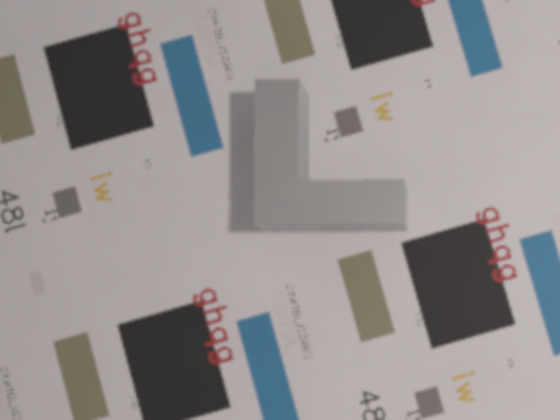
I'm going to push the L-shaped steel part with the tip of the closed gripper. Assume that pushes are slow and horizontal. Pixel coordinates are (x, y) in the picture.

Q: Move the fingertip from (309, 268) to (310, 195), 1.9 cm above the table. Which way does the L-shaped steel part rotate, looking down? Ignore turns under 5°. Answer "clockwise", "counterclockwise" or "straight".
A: straight

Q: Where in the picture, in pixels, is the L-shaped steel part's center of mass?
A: (312, 178)
